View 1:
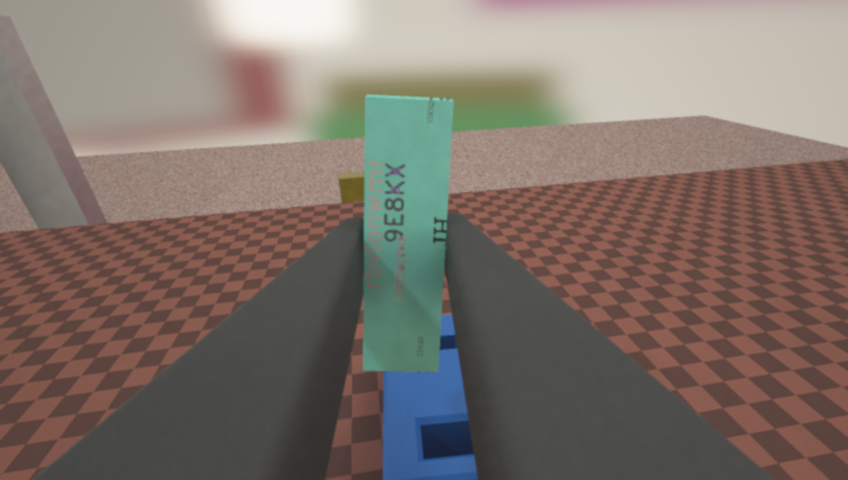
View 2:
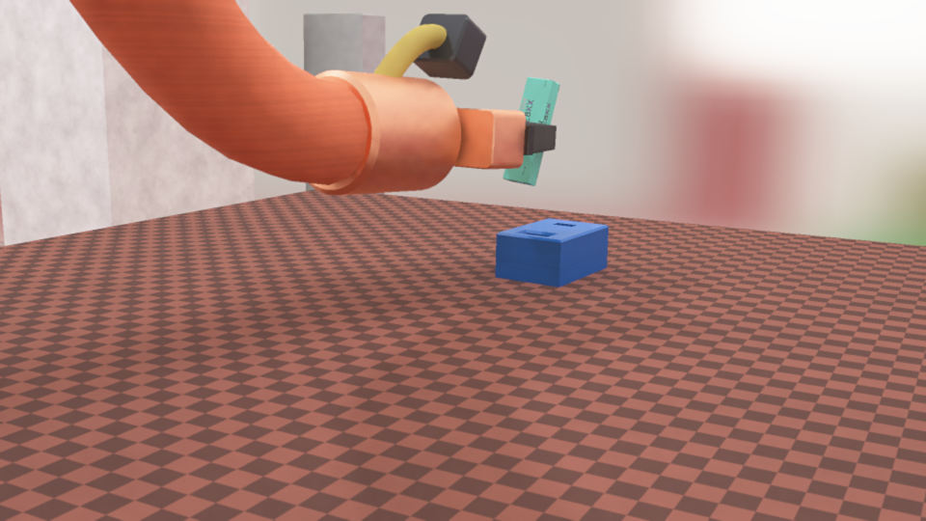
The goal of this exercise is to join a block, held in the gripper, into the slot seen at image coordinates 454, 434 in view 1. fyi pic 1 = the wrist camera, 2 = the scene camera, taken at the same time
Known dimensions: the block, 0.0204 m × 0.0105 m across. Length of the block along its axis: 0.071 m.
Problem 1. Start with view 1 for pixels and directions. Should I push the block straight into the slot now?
No. Swing the block's top 4.1° to the left and 15.7° toward the viewer, pivoting on its tip. Twist it 3.4° anticlockwise, as seen from its top. Shift the block 15.7 mm to the right. Then slide it straight in.
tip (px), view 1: [401, 362]
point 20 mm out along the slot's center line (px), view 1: [455, 392]
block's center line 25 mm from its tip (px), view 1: [403, 279]
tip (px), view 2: [518, 182]
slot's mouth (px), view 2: [536, 233]
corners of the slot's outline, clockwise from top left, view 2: [518, 232], [526, 230], [555, 233], [546, 236]
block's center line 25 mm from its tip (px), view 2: [527, 146]
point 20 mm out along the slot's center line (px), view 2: [537, 203]
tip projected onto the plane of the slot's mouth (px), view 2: [517, 230]
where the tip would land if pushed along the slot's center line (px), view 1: [406, 435]
